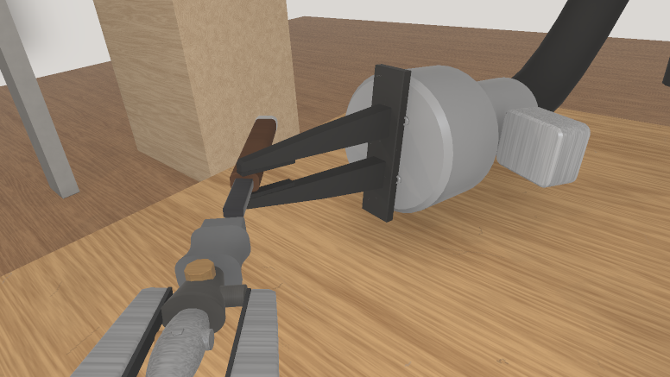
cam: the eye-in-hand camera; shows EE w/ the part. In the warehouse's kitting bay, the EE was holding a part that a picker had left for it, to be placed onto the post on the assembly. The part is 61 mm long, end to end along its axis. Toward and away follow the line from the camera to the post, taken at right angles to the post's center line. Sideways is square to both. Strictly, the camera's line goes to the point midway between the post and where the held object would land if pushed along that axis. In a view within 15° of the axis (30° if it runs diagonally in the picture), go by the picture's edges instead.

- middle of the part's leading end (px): (226, 230)
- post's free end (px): (233, 212)
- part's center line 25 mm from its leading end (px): (208, 277)
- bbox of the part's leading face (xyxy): [203, 216, 248, 245]
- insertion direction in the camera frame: [0.00, -0.41, 0.91]
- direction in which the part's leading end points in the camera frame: [-0.01, -0.37, 0.93]
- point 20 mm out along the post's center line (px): (222, 242)
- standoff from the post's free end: 23.1 mm
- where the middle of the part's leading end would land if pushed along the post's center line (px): (238, 197)
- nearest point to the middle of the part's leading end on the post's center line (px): (220, 247)
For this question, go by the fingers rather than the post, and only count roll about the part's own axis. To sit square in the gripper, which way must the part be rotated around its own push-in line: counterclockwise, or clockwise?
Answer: It must be rotated clockwise, by 5 degrees.
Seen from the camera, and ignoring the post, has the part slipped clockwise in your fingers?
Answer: No
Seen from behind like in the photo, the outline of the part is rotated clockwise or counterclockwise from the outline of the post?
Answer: counterclockwise
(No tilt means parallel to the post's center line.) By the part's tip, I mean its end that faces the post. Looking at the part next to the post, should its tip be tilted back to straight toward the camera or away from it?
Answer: Its tip should be tilted back toward the camera.
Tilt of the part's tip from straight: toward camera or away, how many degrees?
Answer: Away, 3°
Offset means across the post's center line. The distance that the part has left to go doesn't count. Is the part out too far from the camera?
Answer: No
